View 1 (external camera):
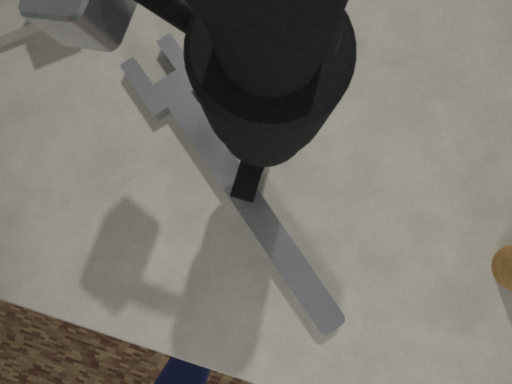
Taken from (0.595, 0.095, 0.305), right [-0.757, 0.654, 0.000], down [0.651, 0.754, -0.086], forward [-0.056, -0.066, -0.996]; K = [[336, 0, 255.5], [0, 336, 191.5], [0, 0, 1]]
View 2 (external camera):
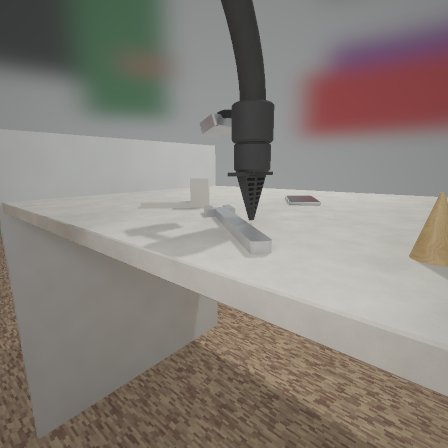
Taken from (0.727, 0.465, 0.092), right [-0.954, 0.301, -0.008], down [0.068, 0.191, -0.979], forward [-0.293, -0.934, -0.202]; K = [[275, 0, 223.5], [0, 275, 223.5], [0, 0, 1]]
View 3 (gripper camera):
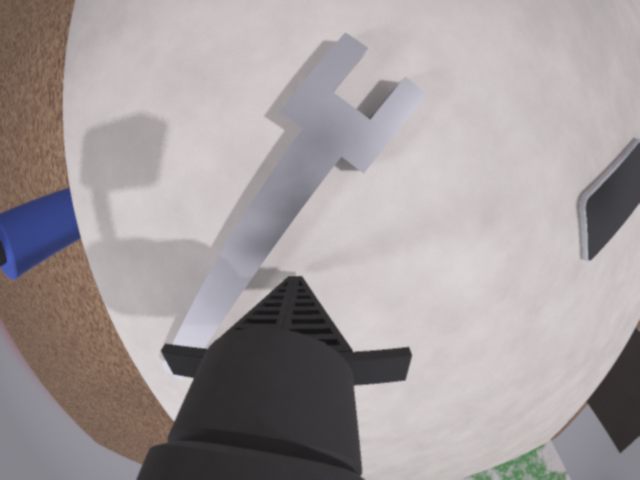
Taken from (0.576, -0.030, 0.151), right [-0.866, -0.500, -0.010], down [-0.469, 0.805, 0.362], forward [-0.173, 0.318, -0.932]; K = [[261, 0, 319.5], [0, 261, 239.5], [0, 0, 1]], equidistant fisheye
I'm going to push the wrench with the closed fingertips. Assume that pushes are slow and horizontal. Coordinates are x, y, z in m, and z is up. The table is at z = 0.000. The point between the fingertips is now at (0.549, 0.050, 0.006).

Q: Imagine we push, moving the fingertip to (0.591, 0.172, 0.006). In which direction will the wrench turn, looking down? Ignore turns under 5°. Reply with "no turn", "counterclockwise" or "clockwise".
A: no turn

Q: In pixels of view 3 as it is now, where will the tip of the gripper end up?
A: (192, 356)
